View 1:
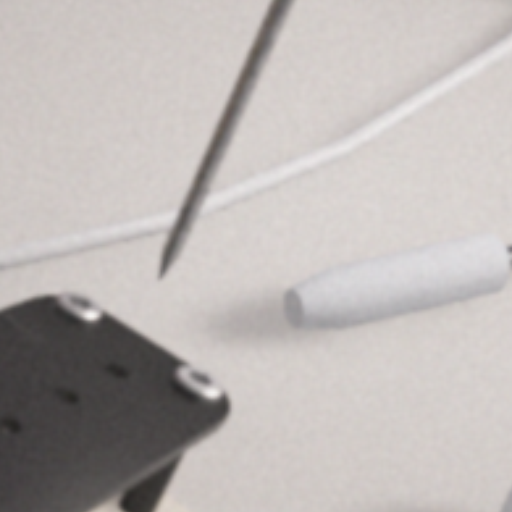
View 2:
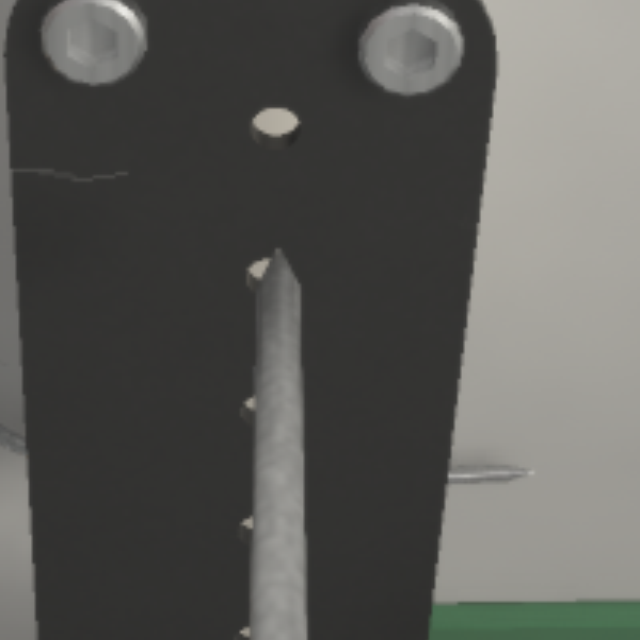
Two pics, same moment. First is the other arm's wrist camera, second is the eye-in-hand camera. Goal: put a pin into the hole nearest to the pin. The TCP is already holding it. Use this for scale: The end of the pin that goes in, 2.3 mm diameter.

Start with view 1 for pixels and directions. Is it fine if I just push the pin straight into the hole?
Yes. It's lined up and straight, so guide it straight in.
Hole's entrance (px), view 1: (117, 371)
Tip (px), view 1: (159, 279)
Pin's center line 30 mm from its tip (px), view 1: (274, 19)
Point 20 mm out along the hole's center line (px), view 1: (182, 223)
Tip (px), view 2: (278, 251)
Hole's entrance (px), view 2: (275, 129)
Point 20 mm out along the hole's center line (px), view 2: (275, 333)
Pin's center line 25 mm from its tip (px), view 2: (278, 607)
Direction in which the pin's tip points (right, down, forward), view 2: [0.00, -0.50, 0.86]
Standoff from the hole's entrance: 12.9 mm
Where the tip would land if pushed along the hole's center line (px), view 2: (278, 129)
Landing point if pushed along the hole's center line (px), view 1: (118, 371)

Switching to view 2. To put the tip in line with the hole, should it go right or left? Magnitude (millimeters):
Left, 0.2 mm
